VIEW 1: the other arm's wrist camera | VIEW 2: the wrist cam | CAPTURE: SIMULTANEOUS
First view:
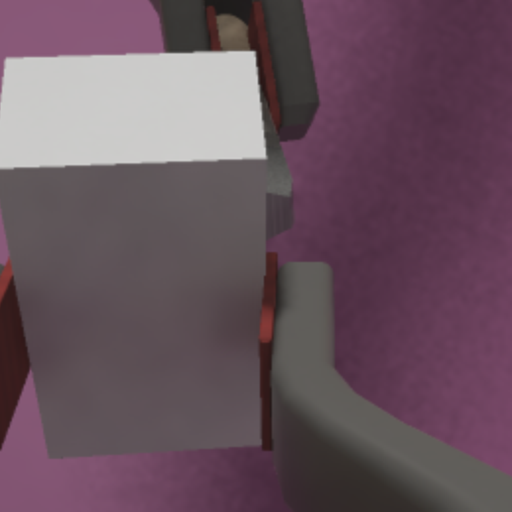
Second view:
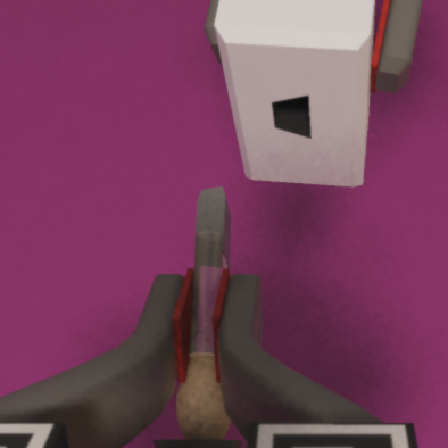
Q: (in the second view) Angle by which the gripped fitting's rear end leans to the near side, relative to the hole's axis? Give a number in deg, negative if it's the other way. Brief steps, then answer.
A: If it were straight, the gripped fitting would be seen about 60° from end-on
It's seen about 67° from end-on
Its rear end leans 67 - 60 = 7° to the far side, so its tip points to the near side
So: -7

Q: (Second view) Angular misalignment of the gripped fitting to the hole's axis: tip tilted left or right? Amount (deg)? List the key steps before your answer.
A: Tip at (214, 194)
30 mm back along its center line: (206, 375)
If it were straight, that would be at (182, 367)
The difference has a component of 24.5 px right
At about 6.68 px/mm, that's 24.5 / 6.68 = 3.7 mm
Its rear end leans asin(3.7 / 30) = 7° that way, so its tip points left
So: left, 7 degrees

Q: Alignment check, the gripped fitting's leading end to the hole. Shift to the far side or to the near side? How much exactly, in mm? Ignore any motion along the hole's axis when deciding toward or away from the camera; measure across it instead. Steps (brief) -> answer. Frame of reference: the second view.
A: The second view: tip at (214, 194), hole at (291, 116)
The first view: tip at (275, 214), hole at (152, 188)
Let g be the gap along the axis, d the offset away from the second view's camera, and s the offset to the right in the second view
s ≈ -10.1 mm
In the second view it looks 14.5 mm out along the axis: 0.8 g + 0.6 d + 0.03 s = 14.5
In the first view it looks -2.9 mm out along the axis: 0.67 g - 0.72 d - 0.18 s = -2.9
Solving: g = 8.0 mm, d = 14.0 mm
So: near side, 14.0 mm
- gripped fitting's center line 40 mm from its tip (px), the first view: (223, 43)
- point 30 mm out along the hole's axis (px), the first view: (150, 11)
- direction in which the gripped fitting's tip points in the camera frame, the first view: [0.22, 0.59, -0.77]
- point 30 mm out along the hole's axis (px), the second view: (266, 293)
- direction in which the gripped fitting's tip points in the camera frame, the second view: [0.00, -0.95, 0.31]
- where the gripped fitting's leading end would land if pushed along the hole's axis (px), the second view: (222, 154)
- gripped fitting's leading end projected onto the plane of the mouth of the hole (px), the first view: (281, 267)

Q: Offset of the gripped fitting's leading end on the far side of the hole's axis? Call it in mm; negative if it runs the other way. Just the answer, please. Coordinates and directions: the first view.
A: 12.0

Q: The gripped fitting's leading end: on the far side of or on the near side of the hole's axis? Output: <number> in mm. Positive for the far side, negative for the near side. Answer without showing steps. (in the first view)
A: 12.0
